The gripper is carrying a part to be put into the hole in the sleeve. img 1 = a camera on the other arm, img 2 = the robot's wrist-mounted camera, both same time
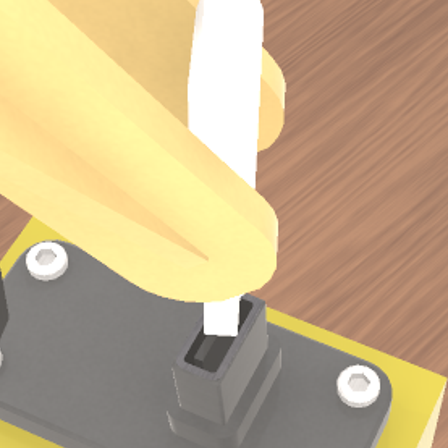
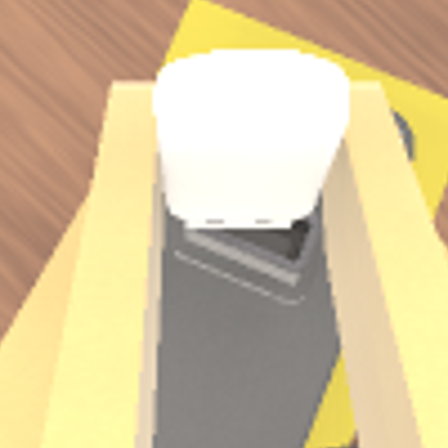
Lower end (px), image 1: (223, 298)
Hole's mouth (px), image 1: (219, 331)
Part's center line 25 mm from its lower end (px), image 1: (224, 186)
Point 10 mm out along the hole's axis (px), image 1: (214, 293)
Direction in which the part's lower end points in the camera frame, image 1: [-0.08, 0.52, 0.85]
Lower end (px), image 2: (237, 209)
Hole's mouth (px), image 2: (255, 221)
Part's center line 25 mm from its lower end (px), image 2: (244, 160)
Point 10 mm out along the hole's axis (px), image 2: (259, 211)
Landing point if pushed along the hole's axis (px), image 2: (236, 215)
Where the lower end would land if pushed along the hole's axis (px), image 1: (225, 318)
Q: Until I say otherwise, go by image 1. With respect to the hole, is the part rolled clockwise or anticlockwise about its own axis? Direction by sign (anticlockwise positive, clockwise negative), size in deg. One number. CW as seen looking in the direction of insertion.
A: 23
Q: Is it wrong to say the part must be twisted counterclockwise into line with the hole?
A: Yes
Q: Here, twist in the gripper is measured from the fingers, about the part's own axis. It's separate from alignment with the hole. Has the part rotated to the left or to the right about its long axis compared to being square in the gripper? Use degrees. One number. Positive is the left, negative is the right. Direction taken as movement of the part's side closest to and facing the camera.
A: 0
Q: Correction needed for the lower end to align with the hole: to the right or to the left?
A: Left
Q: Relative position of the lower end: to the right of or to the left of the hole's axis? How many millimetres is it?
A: Right, 1.1 mm
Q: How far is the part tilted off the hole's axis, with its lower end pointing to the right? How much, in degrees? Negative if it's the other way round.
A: -4
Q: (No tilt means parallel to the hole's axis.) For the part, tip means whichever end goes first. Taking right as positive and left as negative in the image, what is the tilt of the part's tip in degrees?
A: -4°
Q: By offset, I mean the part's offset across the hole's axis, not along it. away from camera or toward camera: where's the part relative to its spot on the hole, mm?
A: away from camera, 2.1 mm
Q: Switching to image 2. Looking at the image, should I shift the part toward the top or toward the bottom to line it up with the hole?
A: Shift it toward the bottom of the image.
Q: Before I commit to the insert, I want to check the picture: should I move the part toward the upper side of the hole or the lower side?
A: Move it toward the lower side in the picture.
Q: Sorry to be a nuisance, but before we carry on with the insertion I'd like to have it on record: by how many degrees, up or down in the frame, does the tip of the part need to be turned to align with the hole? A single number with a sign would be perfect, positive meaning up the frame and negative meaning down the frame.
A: +4°
